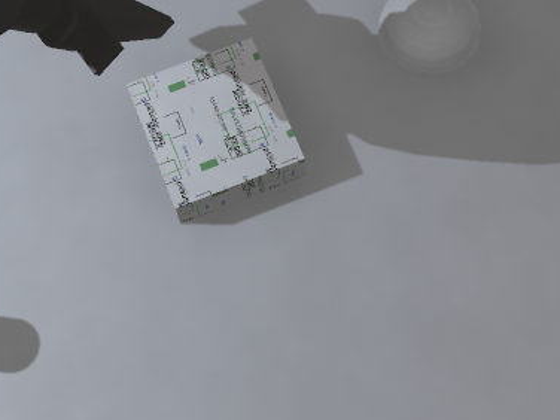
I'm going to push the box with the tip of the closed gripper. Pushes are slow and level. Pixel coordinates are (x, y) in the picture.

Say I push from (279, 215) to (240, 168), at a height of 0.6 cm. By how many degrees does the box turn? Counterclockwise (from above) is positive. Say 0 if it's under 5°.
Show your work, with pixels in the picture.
In the picture, it goes mostly up.
The center of mass is at (216, 129). Projected to the push's height, it's at (217, 135).
The push's line passes through the center of mass.
Pushing up, through the center of mass, slides it with almost no turn.
Answer: 0
